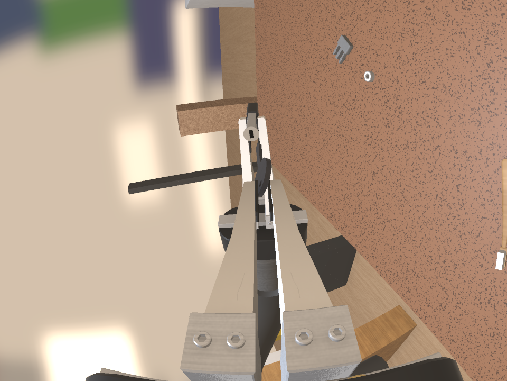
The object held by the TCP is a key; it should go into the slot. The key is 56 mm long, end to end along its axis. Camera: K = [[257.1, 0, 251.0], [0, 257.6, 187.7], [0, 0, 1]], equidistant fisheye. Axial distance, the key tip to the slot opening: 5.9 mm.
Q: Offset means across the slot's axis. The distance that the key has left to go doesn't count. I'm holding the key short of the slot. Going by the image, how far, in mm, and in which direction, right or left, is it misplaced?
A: 5.7 mm, right
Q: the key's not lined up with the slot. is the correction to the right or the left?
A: to the left
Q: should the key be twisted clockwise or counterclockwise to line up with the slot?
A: counterclockwise
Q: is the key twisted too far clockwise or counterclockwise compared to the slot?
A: clockwise
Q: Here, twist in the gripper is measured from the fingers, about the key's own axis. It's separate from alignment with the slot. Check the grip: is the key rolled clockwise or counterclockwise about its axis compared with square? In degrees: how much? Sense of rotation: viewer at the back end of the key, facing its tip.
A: Unclear from this view: probably between 29 deg clockwise and 2 deg counterclockwise. I'd look again from closer, or from another side.
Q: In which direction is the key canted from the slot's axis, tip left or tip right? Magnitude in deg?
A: Left, 4 deg
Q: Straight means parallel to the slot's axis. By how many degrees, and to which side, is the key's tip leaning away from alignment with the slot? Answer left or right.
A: 4 degrees, left
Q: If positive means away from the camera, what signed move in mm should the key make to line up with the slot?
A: -5.3 mm
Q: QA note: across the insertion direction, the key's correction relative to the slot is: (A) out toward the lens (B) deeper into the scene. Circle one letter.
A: A
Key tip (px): (258, 144)
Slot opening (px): (251, 134)
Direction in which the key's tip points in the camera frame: [-0.03, -0.60, 0.80]
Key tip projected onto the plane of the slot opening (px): (258, 140)
